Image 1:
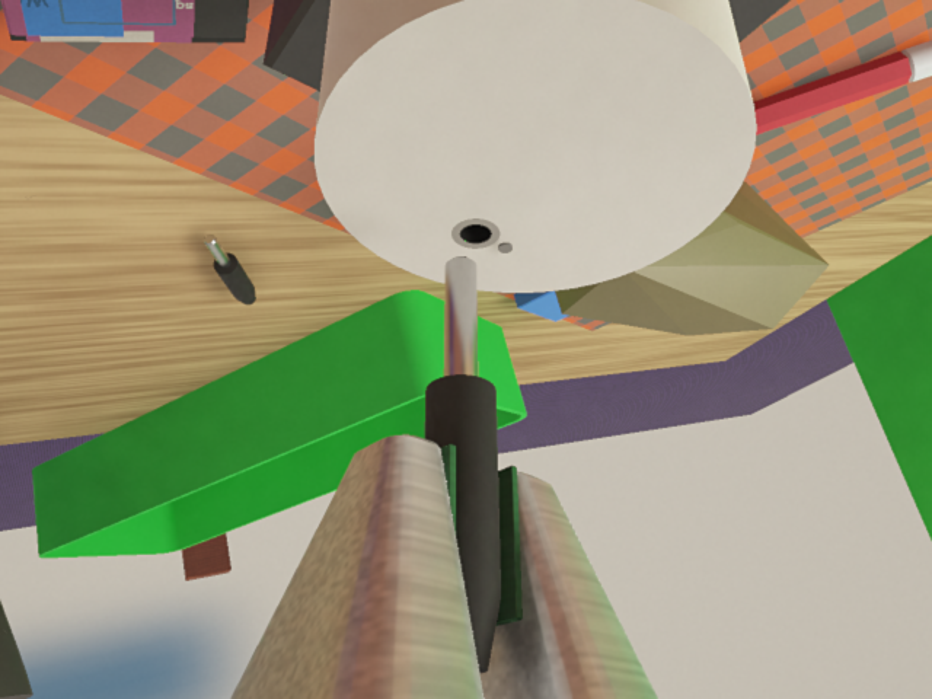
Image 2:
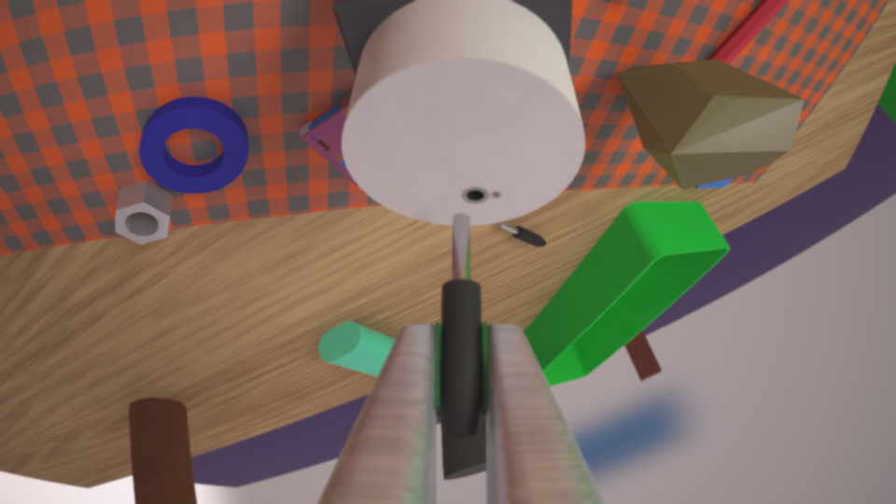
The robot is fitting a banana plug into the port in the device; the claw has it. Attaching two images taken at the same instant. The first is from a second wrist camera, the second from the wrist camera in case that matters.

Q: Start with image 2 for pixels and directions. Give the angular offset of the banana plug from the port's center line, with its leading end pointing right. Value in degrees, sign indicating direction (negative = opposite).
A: 0

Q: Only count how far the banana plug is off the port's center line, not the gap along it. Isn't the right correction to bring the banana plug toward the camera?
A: No

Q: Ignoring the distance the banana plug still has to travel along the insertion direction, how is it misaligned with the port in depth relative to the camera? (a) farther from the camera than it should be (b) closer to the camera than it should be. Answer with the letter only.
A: b
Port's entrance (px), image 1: (475, 233)
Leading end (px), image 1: (460, 262)
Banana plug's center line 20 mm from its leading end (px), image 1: (460, 406)
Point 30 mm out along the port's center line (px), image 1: (478, 444)
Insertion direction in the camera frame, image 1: [0.00, -0.86, 0.51]
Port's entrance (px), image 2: (475, 195)
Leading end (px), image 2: (461, 216)
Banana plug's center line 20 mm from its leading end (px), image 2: (461, 296)
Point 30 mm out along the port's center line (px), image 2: (477, 313)
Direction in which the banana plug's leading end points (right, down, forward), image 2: [0.00, -0.86, 0.51]
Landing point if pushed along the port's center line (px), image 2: (461, 193)
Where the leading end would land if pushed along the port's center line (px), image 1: (460, 220)

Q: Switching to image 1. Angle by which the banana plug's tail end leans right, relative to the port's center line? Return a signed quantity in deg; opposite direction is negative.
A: 0
